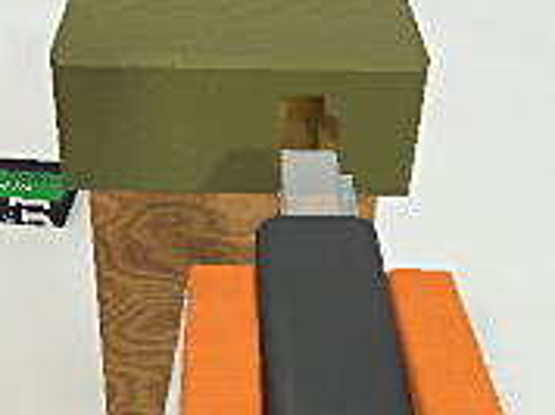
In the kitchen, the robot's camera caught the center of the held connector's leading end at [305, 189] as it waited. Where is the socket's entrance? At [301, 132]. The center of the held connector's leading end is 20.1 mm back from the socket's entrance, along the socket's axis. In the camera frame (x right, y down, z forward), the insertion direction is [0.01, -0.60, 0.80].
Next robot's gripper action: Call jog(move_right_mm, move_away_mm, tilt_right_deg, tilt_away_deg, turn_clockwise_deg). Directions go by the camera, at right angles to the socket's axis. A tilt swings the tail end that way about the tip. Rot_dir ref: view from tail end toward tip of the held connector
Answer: jog(0.3, 3.6, 0, 0, 0)
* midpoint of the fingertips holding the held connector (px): [317, 306]
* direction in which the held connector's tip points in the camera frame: [0.01, -0.60, 0.80]
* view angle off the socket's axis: 31 degrees
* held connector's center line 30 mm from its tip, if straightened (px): [323, 352]
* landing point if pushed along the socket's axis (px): [297, 111]
